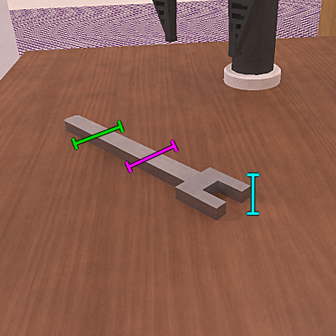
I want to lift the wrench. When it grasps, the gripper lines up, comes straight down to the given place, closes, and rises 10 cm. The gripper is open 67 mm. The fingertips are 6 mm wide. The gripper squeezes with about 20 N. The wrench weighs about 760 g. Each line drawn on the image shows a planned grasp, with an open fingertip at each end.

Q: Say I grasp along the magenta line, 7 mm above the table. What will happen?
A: It's held firmly, and lifts cleanly.
